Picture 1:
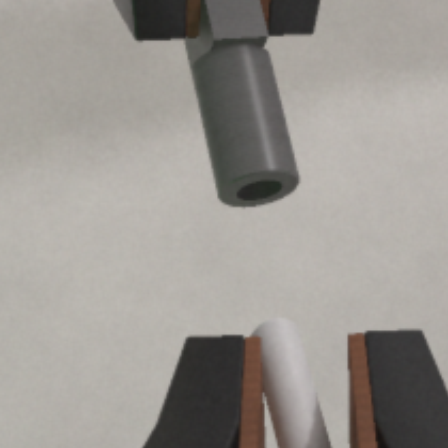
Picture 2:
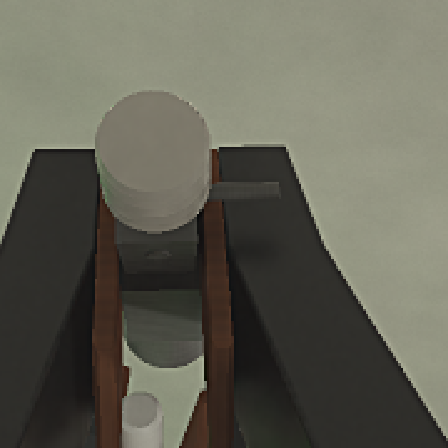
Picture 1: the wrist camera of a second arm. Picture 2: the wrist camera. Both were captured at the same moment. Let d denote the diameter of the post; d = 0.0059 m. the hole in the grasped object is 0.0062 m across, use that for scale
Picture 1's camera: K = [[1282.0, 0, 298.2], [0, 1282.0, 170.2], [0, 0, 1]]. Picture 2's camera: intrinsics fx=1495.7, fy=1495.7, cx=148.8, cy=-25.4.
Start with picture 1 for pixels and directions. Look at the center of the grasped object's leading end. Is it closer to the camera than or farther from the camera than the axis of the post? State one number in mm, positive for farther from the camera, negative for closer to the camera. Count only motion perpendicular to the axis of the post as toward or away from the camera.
2.9
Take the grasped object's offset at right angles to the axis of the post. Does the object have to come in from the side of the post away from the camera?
Yes
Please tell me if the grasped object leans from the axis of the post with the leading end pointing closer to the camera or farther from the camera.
Farther
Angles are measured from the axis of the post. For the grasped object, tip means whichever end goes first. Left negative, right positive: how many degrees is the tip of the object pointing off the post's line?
-3°
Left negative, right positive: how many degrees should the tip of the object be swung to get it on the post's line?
3°
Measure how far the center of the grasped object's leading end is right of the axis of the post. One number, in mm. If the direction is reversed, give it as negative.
3.0
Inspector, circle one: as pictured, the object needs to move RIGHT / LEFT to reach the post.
Left
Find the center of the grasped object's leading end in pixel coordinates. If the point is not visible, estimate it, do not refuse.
[259, 190]
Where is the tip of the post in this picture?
[272, 328]
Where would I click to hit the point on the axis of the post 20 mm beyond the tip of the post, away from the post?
[237, 196]
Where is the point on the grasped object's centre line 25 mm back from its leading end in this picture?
[222, 30]
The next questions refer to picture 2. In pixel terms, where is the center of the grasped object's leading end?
[168, 322]
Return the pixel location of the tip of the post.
[139, 410]
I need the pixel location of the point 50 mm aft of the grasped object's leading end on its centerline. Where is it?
[155, 180]
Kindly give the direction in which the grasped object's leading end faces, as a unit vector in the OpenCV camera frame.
[0.03, 0.46, 0.89]
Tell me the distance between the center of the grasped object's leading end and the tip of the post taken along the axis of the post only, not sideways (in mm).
21.9 mm
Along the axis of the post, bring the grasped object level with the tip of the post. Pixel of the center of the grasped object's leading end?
[169, 397]
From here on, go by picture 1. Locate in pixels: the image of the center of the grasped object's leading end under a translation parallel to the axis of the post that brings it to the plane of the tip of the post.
[299, 332]
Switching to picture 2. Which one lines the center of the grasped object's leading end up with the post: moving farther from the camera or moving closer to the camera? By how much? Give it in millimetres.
Closer, 1.7 mm
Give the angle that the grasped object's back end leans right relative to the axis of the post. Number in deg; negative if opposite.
-1
